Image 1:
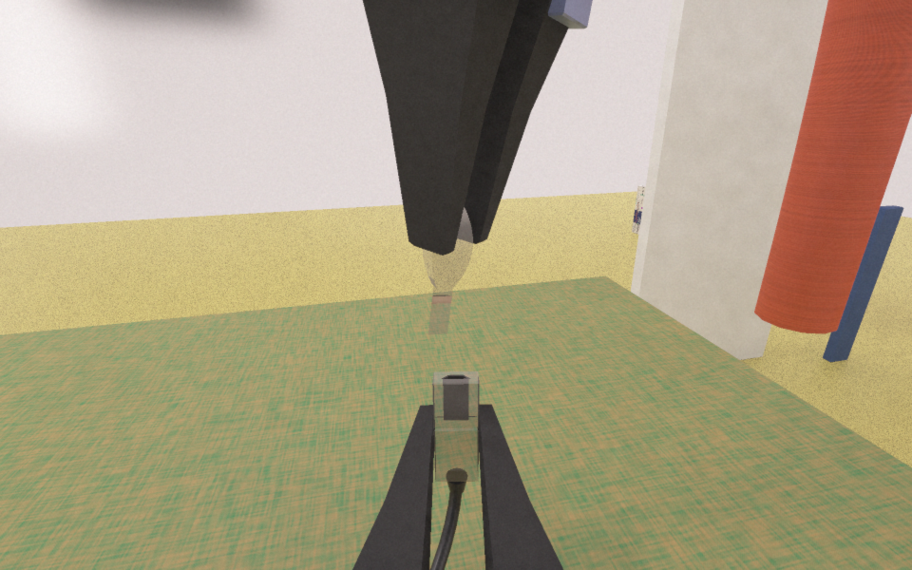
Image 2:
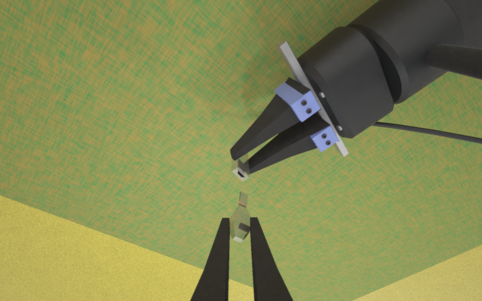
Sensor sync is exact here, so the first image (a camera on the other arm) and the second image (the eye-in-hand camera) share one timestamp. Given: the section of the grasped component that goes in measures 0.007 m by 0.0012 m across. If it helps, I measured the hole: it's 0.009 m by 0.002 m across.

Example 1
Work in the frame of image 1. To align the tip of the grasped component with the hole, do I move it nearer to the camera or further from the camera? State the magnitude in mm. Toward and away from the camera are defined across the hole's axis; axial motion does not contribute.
Nearer, 2 mm

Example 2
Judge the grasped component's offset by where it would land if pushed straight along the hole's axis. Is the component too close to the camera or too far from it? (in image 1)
Too far

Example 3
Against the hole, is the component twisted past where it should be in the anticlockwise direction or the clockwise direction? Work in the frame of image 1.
anticlockwise

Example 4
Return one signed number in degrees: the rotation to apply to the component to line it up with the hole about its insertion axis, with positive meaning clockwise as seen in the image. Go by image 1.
24.5

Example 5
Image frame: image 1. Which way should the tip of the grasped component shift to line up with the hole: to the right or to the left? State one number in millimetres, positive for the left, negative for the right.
-6

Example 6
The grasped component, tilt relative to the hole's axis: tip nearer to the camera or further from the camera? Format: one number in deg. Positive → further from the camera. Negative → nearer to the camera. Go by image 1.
-1.9
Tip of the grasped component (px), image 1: (437, 333)
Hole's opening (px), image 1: (455, 376)
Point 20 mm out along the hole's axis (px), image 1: (455, 323)
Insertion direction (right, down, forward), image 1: [0.01, 0.95, 0.31]
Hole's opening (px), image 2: (240, 174)
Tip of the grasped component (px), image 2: (243, 193)
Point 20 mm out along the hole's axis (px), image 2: (240, 192)
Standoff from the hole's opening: 16 mm
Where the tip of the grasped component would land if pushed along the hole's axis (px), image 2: (243, 179)
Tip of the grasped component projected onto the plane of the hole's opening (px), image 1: (438, 374)

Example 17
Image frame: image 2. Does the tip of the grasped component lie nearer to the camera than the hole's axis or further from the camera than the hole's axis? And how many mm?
Further, 6 mm
